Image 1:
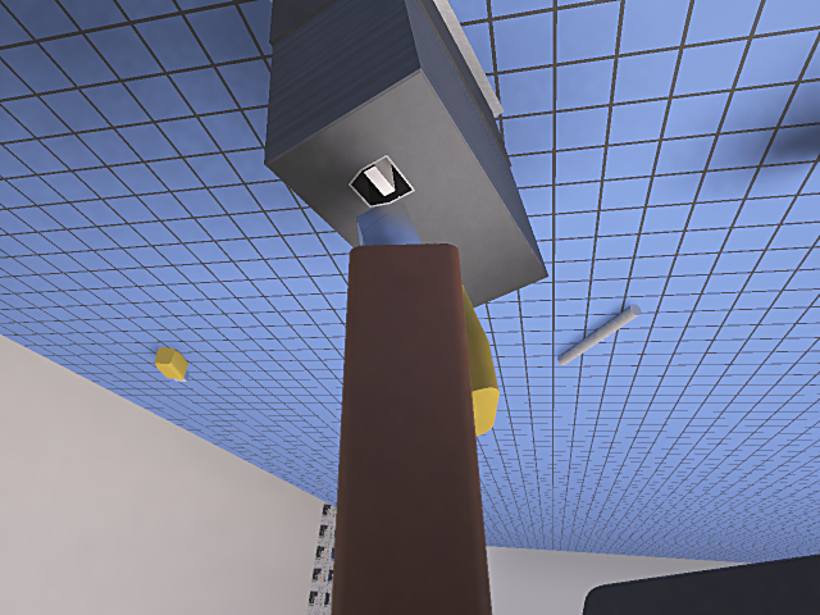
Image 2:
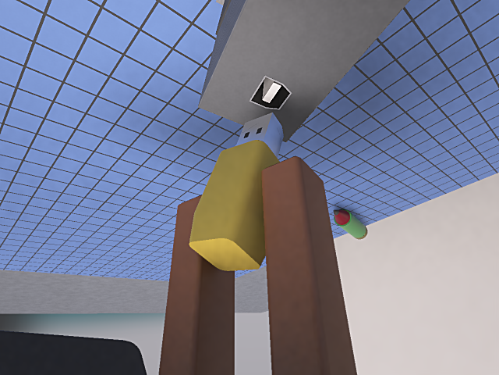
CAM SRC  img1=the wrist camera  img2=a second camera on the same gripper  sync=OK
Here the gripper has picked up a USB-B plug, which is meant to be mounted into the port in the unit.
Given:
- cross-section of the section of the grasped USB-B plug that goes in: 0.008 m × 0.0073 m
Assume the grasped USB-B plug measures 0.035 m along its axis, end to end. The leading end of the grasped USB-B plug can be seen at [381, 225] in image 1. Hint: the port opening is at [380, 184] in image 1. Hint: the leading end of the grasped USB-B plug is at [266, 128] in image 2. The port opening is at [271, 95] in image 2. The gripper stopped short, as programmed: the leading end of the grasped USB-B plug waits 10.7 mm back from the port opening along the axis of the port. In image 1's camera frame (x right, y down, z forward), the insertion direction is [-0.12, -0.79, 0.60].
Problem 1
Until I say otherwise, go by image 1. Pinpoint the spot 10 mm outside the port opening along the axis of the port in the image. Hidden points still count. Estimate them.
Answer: [385, 227]

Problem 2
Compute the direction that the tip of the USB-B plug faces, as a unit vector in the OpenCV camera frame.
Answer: [-0.26, -0.71, 0.66]

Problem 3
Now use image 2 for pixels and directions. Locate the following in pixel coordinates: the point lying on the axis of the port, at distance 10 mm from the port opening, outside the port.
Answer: [269, 122]

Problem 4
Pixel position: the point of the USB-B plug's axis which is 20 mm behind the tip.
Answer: [245, 191]

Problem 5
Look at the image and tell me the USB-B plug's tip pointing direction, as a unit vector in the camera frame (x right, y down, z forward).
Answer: [0.25, -0.75, 0.61]

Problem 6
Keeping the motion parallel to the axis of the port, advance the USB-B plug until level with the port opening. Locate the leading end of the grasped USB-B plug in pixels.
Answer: [268, 98]

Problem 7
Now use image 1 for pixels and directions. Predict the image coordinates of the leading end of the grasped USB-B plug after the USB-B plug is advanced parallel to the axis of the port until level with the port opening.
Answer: [375, 179]

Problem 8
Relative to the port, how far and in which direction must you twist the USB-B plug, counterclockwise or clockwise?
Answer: Twist it 29.7° counterclockwise.

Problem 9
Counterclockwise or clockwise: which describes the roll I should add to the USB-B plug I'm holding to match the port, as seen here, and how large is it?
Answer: Counterclockwise, 29.7°.

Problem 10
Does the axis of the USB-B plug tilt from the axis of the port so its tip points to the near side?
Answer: No

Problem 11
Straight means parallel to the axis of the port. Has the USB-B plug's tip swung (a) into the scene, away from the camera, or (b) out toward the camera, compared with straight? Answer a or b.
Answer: a

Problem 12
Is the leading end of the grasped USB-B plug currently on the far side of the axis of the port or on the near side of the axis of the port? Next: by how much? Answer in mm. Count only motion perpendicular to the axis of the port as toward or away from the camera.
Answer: 1 mm to the near side

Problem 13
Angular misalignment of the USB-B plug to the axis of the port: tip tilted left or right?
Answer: Left

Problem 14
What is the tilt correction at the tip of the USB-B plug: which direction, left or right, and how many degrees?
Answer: Right, 8.4°

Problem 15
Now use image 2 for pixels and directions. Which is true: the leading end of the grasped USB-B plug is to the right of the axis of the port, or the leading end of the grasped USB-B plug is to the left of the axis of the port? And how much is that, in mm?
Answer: 1 mm left

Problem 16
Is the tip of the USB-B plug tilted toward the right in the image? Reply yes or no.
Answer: yes

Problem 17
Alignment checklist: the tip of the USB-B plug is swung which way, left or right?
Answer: right
